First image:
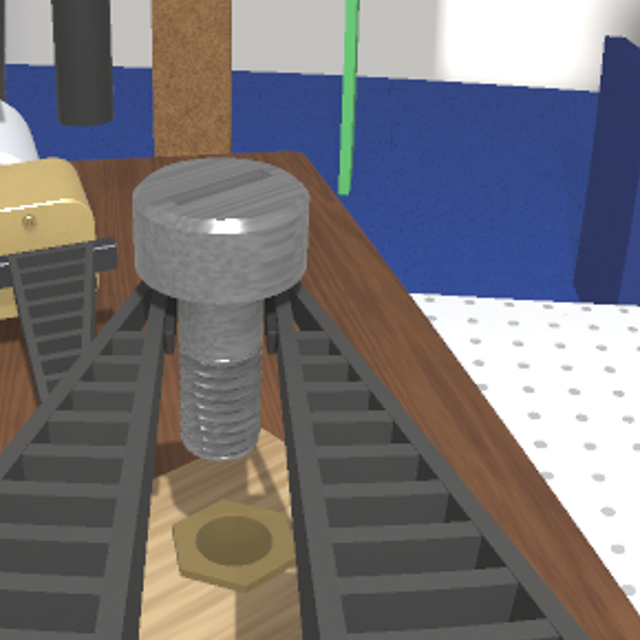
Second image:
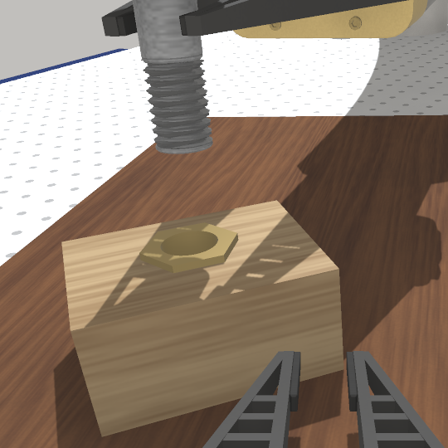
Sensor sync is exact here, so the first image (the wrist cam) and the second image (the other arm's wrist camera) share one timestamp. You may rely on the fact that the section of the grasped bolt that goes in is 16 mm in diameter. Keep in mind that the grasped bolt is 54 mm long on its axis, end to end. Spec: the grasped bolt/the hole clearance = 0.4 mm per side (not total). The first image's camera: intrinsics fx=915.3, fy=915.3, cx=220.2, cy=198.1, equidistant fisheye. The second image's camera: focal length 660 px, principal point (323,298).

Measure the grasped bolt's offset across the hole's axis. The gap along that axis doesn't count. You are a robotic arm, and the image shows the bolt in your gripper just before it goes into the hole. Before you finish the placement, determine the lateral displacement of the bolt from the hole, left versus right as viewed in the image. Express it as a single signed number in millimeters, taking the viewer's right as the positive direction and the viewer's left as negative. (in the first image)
-3.0 mm

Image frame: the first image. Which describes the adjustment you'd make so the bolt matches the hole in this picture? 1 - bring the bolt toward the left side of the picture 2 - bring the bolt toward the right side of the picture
2

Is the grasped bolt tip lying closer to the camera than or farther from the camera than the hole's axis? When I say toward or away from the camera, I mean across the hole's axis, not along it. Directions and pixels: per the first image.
closer

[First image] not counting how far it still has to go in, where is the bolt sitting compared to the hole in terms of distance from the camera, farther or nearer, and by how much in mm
nearer, 1.2 mm

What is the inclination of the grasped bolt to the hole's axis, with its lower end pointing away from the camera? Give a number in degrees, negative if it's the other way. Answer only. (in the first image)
3

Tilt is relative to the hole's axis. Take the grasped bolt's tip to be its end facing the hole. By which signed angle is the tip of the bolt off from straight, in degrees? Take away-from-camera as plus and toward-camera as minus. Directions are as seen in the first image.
+3°
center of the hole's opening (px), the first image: (234,540)
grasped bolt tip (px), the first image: (220,437)
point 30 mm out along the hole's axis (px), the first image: (235,428)
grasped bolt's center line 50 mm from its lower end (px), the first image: (220,208)
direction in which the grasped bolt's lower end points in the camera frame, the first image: [0.00, 0.92, 0.40]
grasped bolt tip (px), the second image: (184,147)
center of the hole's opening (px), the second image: (189,242)
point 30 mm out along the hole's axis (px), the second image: (172,142)
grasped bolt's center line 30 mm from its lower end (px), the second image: (168,28)
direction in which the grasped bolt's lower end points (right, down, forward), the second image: [0.04, 0.89, 0.46]
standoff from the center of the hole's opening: 28.6 mm
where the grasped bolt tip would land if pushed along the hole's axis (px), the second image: (200,242)
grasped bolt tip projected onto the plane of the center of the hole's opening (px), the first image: (220,543)

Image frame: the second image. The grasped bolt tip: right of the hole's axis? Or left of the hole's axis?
right

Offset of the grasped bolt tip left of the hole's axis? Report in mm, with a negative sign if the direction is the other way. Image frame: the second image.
-3.1
